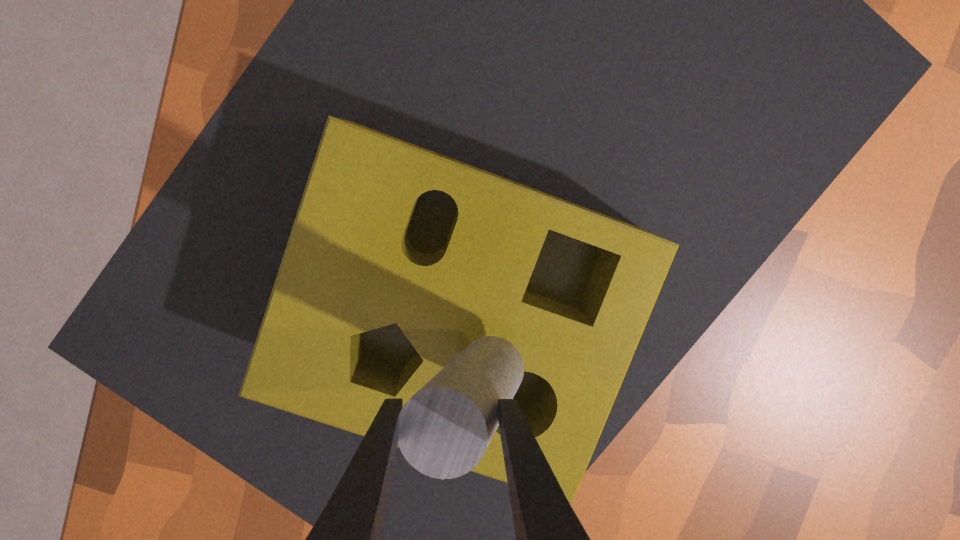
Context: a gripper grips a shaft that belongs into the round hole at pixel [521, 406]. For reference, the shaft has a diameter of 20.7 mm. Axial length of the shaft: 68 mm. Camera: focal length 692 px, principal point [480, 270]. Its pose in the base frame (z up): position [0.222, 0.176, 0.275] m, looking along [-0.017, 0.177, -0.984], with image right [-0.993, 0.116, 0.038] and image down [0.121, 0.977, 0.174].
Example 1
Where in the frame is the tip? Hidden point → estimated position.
[491, 368]
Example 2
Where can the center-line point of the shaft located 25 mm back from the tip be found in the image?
[477, 386]
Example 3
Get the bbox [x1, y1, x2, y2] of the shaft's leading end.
[459, 336, 524, 400]
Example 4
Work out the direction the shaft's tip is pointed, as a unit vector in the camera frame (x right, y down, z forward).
[0.18, -0.07, 0.98]
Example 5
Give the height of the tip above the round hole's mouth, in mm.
13.2
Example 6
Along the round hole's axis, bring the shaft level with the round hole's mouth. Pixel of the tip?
[489, 356]
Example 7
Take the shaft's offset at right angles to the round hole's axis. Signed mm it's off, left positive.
6.7 mm
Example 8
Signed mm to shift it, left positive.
-6.7 mm
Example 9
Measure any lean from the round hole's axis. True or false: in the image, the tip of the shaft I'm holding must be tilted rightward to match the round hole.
False
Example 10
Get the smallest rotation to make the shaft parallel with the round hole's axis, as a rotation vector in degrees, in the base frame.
[-7, -12, 0]
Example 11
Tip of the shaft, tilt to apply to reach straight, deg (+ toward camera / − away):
8°
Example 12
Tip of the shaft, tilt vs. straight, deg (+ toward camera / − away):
-8°
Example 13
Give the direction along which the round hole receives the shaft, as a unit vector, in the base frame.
[0.00, 0.00, -1.00]
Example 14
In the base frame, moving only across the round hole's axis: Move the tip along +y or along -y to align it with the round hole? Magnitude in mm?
19.1 mm +y
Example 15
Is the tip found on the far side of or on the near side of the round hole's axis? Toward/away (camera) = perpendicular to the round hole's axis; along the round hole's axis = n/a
Near side
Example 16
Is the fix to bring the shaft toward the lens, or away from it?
Away from the lens, 19.9 mm.
